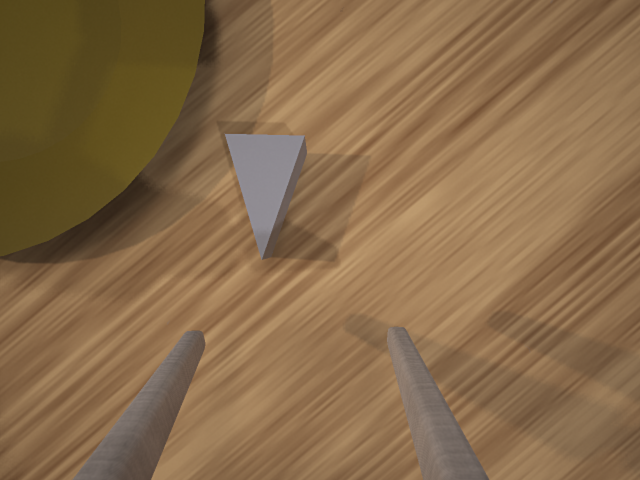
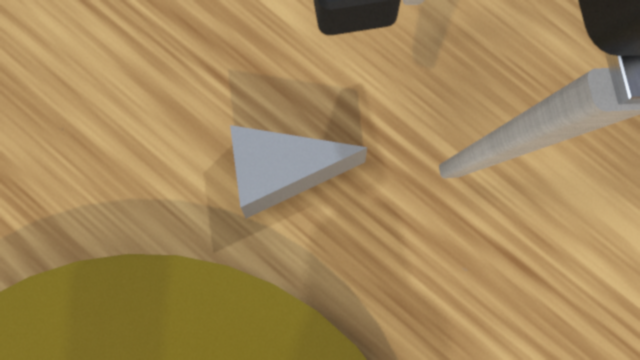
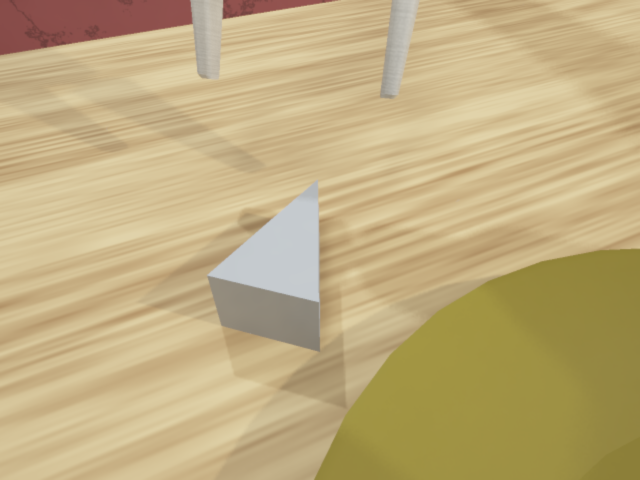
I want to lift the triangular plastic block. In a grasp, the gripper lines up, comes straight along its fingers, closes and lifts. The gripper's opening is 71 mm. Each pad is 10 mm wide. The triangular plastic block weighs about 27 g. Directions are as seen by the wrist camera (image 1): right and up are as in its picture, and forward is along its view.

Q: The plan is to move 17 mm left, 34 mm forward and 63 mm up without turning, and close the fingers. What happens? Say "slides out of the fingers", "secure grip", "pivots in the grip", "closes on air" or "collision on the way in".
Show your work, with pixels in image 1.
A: Open fingertips: (197, 190) and (339, 187)
Their height above the table: 16 mm
Way in: clear.
The fingers overlap it by 14 mm from their tips.
Width at the pads: 23 mm
Once gripped, the pads press on it about 20° from head-on.
Weight: about 27 g
Center of mass: (268, 182)
The pads can hold that.
Answer: secure grip
